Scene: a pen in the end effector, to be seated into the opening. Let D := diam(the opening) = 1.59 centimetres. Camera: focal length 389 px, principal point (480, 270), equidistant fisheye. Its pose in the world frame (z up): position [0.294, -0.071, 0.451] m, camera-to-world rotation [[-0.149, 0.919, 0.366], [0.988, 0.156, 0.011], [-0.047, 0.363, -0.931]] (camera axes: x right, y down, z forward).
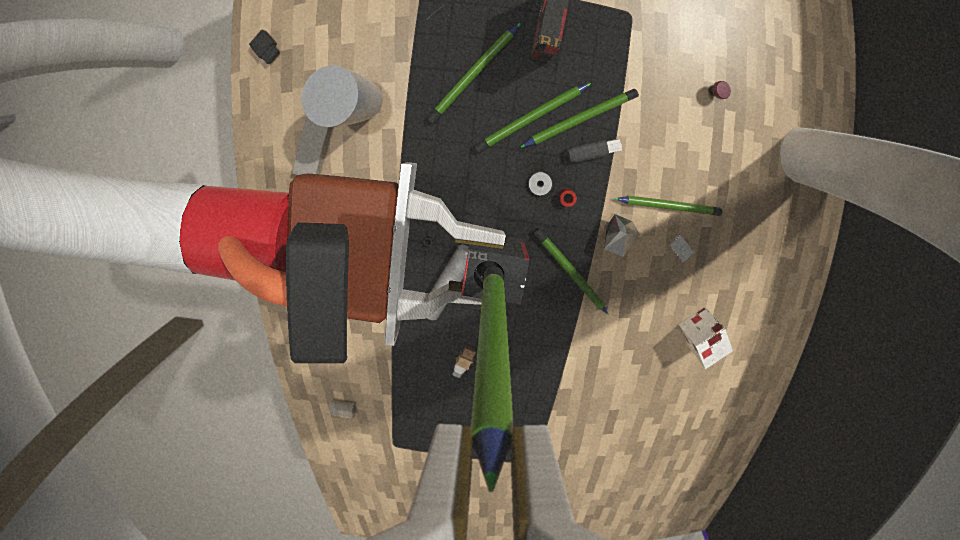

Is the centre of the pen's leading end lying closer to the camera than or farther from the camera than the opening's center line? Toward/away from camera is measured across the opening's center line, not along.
Closer

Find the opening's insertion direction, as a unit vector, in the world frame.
[0.08, 0.00, -1.00]

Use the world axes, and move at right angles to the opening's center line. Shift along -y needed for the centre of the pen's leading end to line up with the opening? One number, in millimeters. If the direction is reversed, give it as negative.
2

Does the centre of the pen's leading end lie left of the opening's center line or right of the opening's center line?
Right

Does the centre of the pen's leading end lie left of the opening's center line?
No

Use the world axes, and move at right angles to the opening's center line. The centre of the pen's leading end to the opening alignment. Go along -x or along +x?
+x
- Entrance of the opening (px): (489, 275)
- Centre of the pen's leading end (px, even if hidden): (493, 275)
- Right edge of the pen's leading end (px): (501, 275)
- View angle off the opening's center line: 18°
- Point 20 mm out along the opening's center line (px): (488, 288)
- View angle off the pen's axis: 18°
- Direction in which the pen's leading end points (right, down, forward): [0.04, -0.29, 0.96]
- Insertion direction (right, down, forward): [0.04, -0.29, 0.96]
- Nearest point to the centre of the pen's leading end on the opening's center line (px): (489, 277)
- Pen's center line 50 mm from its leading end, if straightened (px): (493, 314)
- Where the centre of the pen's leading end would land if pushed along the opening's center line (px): (493, 273)
